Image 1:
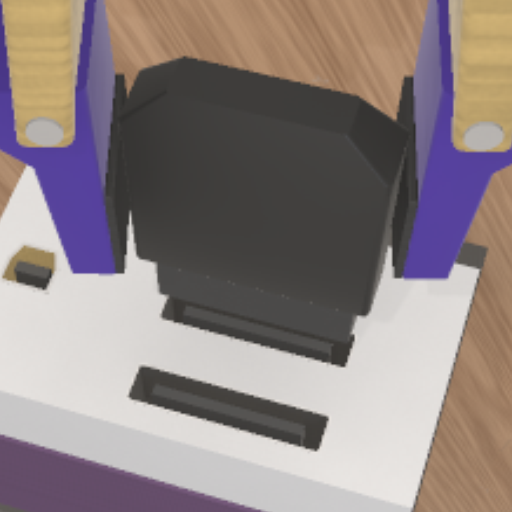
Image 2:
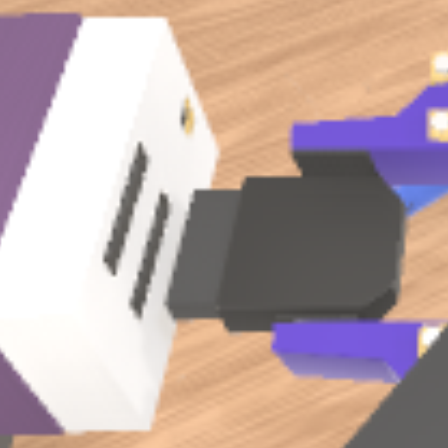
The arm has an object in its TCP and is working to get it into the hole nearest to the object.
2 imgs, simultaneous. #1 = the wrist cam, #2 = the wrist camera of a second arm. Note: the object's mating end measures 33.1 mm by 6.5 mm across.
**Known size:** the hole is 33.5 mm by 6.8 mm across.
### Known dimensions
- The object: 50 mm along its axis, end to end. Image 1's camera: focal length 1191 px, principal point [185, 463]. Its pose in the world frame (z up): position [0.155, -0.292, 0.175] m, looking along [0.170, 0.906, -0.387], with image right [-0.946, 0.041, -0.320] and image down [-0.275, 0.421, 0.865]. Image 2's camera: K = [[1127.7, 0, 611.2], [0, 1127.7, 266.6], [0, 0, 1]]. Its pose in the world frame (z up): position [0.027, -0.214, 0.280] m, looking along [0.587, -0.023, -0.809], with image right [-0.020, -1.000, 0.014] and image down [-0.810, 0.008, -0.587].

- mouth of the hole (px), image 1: [256, 326]
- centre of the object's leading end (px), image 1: [257, 303]
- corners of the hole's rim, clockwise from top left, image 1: [172, 286], [355, 335], [345, 368], [159, 318]
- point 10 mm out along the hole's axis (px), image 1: [257, 295]
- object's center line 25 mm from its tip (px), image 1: [260, 212]
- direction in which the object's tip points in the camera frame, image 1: [0.04, 0.42, 0.91]
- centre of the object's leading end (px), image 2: [183, 252]
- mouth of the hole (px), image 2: [151, 252]
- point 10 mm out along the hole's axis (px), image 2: [195, 252]
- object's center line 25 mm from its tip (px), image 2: [292, 252]
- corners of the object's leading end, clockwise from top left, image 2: [193, 188], [201, 205], [172, 320], [163, 304]
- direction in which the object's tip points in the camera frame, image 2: [-1.00, 0.01, -0.02]
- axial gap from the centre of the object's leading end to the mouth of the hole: 7 mm
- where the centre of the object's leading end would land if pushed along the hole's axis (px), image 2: [151, 253]
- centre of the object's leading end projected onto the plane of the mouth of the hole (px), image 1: [257, 326]

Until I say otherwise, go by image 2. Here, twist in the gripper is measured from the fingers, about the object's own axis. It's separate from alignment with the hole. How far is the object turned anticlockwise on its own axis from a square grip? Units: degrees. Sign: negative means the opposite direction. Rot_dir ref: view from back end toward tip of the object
-16

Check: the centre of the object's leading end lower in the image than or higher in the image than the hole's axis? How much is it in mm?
0 mm

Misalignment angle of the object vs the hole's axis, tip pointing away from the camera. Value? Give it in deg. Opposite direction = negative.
0
